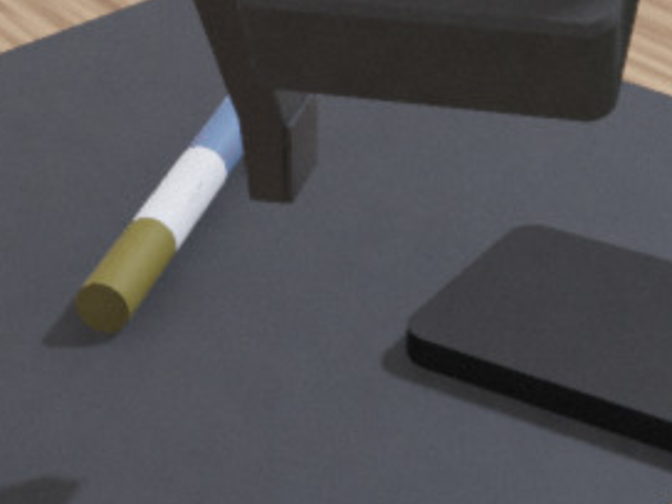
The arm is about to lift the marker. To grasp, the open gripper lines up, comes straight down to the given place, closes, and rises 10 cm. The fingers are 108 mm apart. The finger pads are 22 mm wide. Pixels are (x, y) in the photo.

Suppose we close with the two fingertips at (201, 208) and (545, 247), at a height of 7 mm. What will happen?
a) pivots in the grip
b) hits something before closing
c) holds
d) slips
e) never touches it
b
